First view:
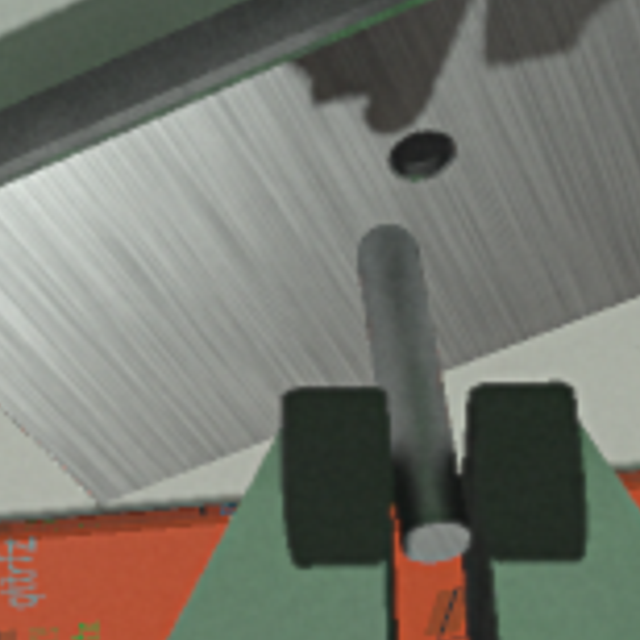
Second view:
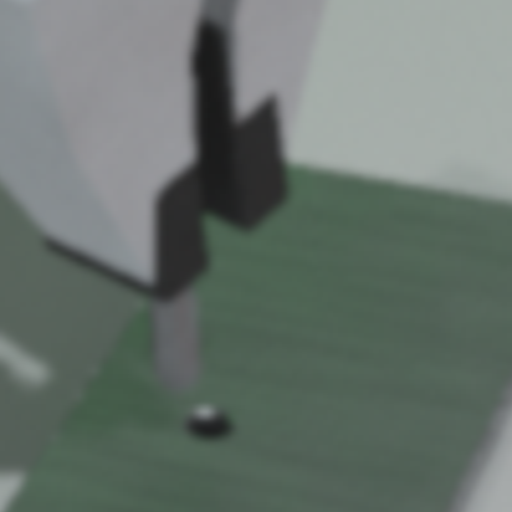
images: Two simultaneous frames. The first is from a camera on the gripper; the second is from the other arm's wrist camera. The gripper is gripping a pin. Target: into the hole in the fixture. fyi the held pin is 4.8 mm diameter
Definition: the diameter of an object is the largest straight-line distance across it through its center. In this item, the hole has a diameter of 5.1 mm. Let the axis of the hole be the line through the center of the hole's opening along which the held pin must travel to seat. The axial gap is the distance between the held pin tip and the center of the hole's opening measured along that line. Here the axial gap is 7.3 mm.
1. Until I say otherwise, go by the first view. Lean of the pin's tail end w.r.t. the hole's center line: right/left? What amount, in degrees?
Left, 4.2°
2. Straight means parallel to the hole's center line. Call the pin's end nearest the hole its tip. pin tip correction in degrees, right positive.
-4.2
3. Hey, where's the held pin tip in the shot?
[384, 232]
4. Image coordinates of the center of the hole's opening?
[422, 156]
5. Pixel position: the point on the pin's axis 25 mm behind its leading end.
[429, 507]
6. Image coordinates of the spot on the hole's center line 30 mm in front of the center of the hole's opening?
[514, 464]
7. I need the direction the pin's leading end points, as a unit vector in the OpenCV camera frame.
[-0.10, -0.82, 0.56]
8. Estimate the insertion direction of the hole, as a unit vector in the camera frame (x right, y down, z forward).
[-0.17, -0.81, 0.56]
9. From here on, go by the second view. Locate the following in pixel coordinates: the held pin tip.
[179, 385]
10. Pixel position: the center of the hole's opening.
[209, 424]
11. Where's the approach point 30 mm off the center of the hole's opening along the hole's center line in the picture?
[204, 177]
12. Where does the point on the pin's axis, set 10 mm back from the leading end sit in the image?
[172, 307]
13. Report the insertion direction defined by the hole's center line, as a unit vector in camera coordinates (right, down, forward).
[-0.01, 0.82, 0.58]
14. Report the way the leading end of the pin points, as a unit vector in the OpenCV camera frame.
[0.03, 0.78, 0.62]
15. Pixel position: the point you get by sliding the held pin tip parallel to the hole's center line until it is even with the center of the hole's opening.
[180, 444]
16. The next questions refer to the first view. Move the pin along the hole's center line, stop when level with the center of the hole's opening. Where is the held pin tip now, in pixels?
[365, 164]
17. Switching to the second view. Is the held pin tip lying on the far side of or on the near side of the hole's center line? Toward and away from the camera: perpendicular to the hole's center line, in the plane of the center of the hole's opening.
Near side
